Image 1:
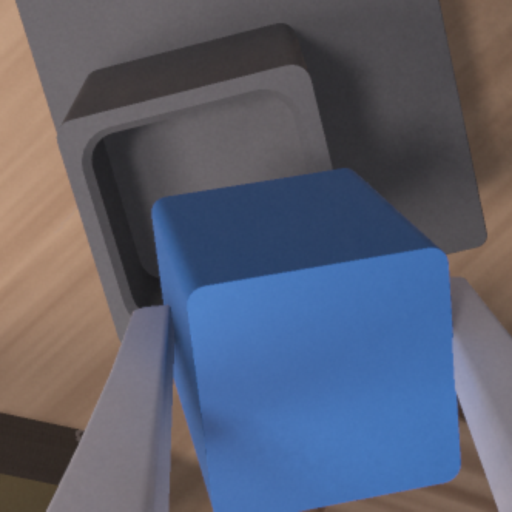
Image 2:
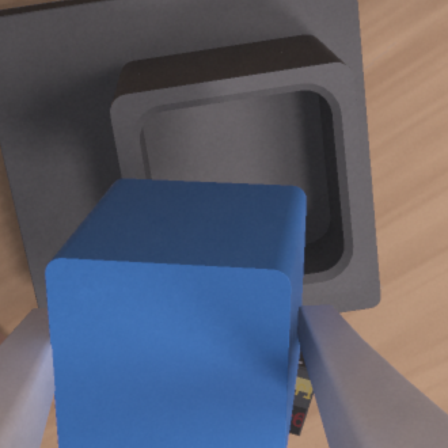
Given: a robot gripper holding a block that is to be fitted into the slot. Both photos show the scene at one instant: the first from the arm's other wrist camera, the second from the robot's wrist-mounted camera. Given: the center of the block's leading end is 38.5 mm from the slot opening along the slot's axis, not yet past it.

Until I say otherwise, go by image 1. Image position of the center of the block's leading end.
[265, 281]
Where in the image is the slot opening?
[210, 213]
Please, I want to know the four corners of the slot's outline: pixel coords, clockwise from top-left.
[82, 142], [287, 91], [334, 282], [139, 327]
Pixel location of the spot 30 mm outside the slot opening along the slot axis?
[208, 276]
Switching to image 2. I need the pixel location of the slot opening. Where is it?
[245, 197]
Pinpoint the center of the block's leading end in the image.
[207, 273]
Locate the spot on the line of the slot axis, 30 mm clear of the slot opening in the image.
[257, 245]
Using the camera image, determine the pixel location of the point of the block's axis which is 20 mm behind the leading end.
[188, 323]
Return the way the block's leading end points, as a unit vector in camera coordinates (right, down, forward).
[0.14, -0.41, 0.90]
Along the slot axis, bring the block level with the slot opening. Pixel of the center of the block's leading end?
[200, 207]
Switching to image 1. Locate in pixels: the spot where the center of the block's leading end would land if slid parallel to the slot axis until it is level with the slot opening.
[258, 198]
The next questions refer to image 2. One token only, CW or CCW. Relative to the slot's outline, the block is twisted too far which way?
CW
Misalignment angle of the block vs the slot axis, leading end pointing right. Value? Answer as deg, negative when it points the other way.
10.6
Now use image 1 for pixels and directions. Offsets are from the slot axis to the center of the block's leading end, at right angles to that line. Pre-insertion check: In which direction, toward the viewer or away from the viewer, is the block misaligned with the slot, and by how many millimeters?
Toward the viewer, 2.8 mm
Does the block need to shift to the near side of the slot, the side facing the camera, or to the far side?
far
